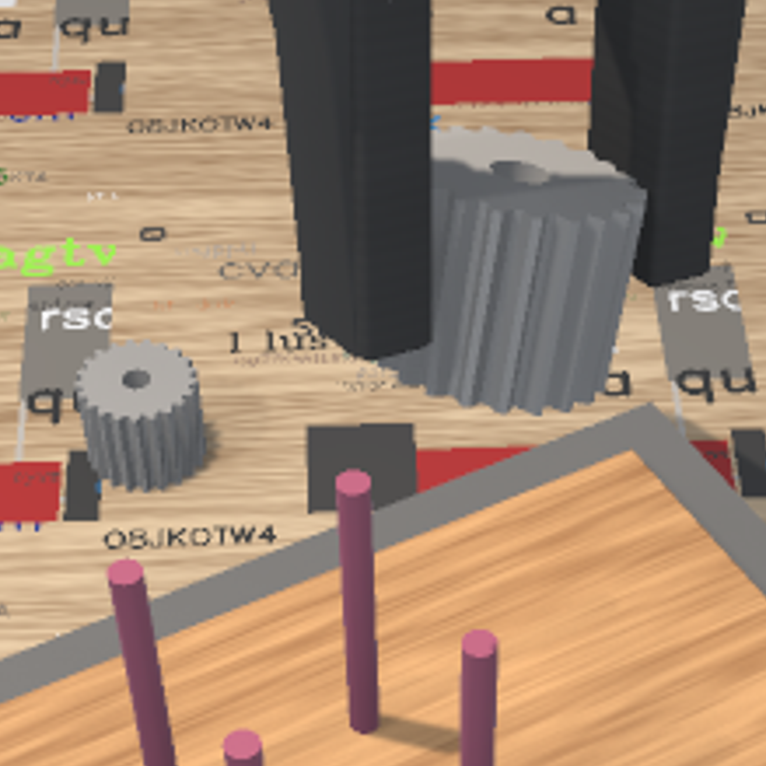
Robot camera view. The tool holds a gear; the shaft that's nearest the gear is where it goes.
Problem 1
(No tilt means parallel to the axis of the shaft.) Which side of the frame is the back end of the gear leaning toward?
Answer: Right
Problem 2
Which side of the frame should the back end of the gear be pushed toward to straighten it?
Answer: Left
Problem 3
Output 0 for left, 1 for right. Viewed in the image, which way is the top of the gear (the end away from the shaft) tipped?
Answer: 1
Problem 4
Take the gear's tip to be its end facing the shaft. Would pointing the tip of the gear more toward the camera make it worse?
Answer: Yes
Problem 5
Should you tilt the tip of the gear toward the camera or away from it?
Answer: away
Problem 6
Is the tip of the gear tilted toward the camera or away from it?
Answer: toward
